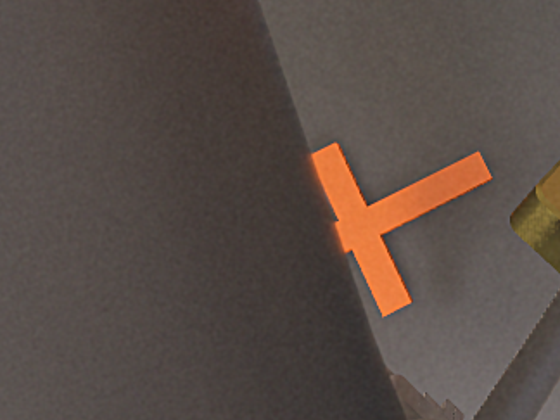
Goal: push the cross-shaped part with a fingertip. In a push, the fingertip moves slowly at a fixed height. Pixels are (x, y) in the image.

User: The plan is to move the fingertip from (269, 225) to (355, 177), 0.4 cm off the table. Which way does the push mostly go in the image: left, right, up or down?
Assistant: right

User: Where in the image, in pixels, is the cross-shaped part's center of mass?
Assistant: (360, 228)

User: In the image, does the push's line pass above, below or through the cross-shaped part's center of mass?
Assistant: Above it

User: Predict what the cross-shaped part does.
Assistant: It slides, and turns clockwise by about 20° (seen from above).
